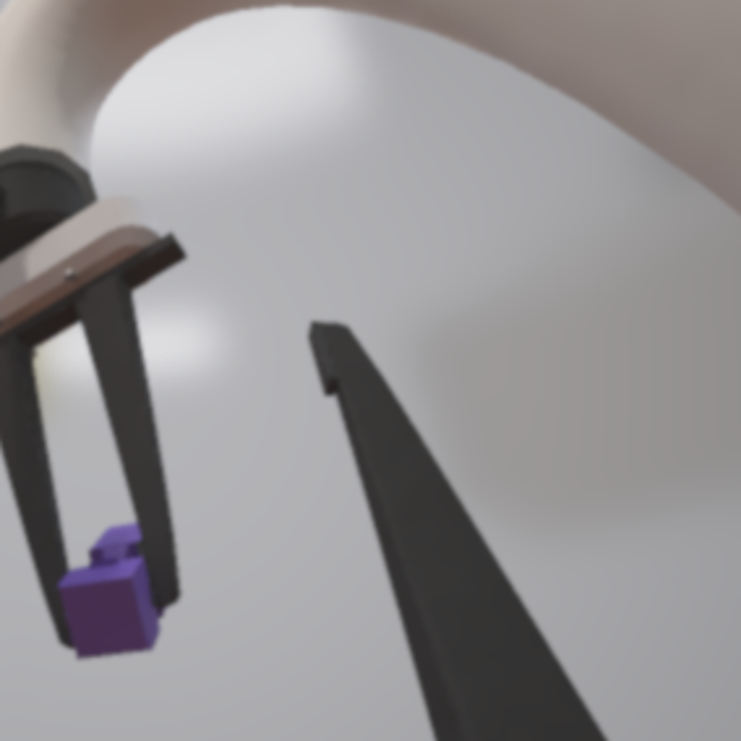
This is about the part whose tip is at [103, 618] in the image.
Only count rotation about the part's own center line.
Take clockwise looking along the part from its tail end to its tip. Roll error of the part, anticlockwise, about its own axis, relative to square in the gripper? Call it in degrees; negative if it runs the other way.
15
